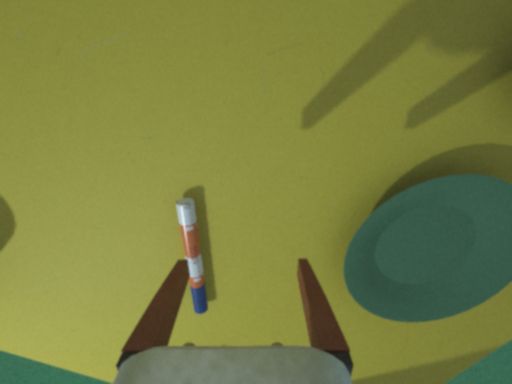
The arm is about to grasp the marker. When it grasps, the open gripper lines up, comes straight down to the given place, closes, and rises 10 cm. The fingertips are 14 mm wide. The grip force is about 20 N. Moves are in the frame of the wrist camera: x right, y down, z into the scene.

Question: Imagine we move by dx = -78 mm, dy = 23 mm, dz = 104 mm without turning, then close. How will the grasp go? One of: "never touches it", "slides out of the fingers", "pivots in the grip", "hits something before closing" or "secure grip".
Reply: secure grip

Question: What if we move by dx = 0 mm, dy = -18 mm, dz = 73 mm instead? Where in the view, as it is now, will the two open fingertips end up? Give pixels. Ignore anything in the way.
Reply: (209, 224) and (284, 224)

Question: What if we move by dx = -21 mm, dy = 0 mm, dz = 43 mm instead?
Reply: (176, 251) and (263, 251)

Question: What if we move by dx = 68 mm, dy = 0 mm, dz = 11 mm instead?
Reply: (290, 262) and (392, 261)

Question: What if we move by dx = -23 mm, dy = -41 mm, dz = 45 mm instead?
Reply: (176, 202) and (261, 201)
